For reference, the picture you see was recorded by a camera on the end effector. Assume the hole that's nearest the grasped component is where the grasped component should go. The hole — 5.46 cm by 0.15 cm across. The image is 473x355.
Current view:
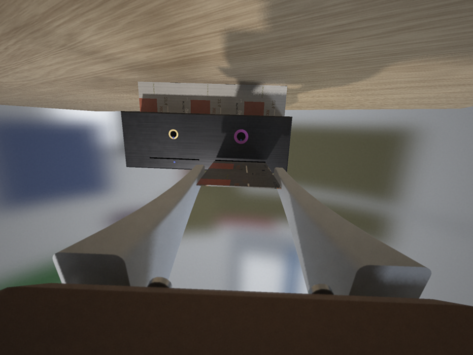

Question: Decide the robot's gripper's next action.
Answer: It's lined up and straight, so push it straight in.
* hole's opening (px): (240,161)
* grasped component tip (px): (239,162)
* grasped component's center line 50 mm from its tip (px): (239,173)
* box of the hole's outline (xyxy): [215, 159, 264, 162]
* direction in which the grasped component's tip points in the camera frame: [0.03, -0.24, 0.97]
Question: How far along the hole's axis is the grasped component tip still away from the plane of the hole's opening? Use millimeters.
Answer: Hard to tell when looking along the axis: probably 2 to 24 mm. A side view would help.
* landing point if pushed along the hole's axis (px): (240,161)
